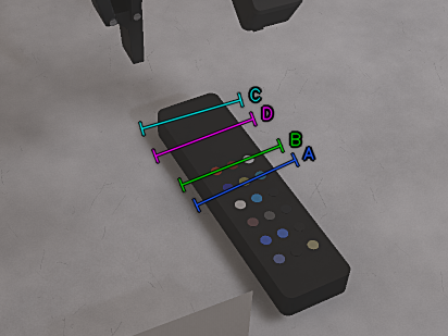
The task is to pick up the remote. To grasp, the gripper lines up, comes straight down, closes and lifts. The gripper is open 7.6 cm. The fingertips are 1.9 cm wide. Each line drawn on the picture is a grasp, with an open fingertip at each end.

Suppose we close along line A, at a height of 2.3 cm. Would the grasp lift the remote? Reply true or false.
false
